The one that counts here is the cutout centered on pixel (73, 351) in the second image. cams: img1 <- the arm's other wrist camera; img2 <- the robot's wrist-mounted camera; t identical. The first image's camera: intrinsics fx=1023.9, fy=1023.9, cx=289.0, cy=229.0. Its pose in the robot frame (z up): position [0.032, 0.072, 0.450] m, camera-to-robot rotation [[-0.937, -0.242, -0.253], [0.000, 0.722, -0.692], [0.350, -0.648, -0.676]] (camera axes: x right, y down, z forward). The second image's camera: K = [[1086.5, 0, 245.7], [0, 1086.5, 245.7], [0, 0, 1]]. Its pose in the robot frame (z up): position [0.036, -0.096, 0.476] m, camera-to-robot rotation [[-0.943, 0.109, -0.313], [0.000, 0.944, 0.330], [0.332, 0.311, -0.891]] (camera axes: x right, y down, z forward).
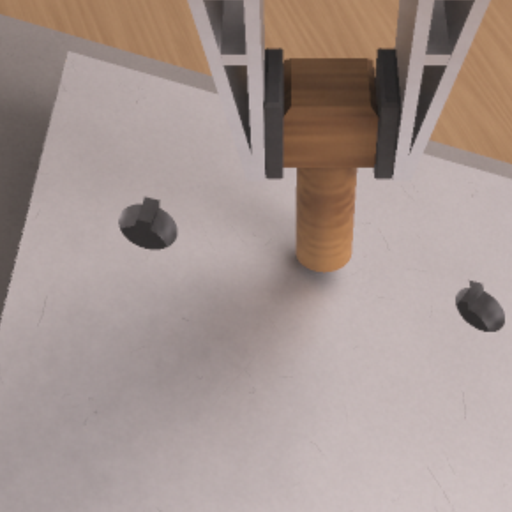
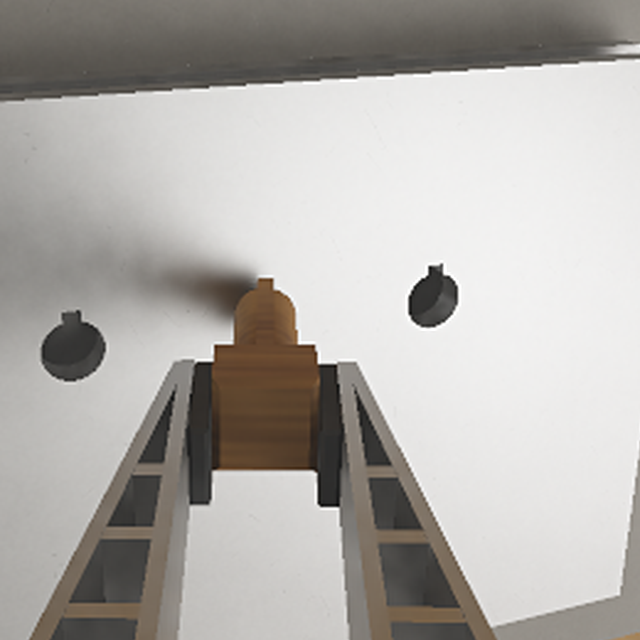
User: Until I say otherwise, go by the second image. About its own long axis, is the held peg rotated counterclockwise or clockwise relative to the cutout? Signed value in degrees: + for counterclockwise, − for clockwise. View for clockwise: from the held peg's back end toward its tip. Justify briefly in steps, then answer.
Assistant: Across its tip, its midline runs from (235, 314) to (296, 315)
Matched to the cutout, that would run from (235, 314) to (296, 315)
So it's rolled about 0°
=> 0
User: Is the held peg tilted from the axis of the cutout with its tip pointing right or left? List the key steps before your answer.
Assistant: Tip at (265, 315)
30 mm back along its center line: (265, 415)
If it were straight, that would be at (354, 408)
The difference has a component of 84.0 px left
At about 8.0 px/mm, that's 84.0 / 8.0 = 10.5 mm
Its back end leans asin(10.5 / 30) = 20° that way, so its tip points right
=> Right
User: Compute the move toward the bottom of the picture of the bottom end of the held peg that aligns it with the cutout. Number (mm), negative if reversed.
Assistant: 2.2
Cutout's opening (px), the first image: (148, 226)
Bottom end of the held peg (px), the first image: (323, 252)
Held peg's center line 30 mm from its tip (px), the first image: (329, 101)
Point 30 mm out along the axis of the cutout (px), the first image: (208, 74)
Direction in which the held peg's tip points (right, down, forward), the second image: [0.02, -0.33, 0.94]
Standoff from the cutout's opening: 1.6 mm
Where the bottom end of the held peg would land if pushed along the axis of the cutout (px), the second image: (261, 311)
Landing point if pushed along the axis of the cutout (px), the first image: (320, 259)
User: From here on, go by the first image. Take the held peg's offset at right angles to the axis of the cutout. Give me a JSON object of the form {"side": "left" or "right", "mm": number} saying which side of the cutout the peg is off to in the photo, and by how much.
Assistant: {"side": "right", "mm": 25.6}
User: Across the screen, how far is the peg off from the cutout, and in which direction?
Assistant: 25.6 mm to the right
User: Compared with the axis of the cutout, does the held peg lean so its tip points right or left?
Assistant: Right
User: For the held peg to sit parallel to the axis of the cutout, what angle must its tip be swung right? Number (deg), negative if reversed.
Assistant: -20
